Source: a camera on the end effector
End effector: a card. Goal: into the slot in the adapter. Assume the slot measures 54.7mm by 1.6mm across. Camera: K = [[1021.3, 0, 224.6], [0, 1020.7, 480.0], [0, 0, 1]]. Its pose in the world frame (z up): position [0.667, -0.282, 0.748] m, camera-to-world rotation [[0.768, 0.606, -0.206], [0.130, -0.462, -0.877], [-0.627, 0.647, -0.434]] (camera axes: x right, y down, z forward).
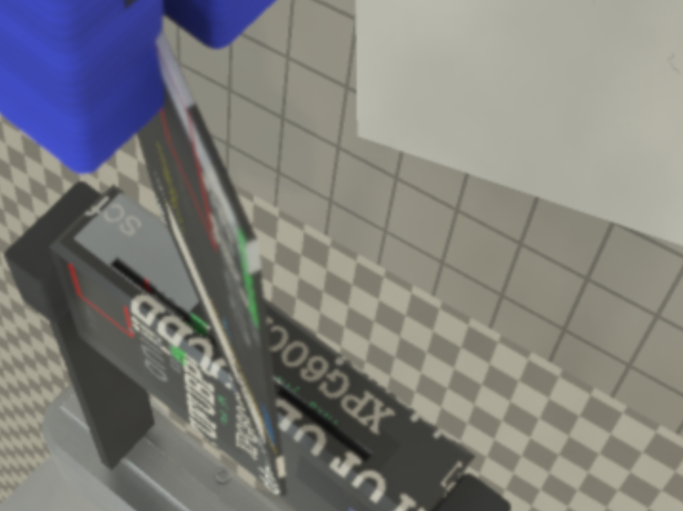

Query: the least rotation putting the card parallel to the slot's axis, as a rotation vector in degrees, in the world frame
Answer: [-6, 0, 0]
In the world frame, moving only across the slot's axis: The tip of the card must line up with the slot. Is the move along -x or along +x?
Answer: +x
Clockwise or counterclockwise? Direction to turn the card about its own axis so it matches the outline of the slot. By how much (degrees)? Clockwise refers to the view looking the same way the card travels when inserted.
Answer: Counterclockwise, 28°
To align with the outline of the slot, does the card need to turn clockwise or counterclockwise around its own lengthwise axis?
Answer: Counterclockwise
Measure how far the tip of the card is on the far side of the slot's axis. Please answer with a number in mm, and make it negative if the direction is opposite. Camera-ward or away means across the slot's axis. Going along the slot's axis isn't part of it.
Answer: 0
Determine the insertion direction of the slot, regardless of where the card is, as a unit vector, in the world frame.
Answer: [0.00, -0.98, -0.22]
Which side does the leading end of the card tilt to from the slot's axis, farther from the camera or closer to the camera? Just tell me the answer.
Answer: Farther
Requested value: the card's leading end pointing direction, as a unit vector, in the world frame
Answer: [0.00, -0.95, -0.33]
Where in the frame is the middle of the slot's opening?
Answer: (236, 355)
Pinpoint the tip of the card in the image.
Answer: (220, 344)
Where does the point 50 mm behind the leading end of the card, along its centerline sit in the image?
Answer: (180, 185)
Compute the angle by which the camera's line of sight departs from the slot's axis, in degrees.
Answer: 25°
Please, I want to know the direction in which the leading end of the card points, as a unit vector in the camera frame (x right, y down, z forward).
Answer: [0.08, 0.23, 0.97]
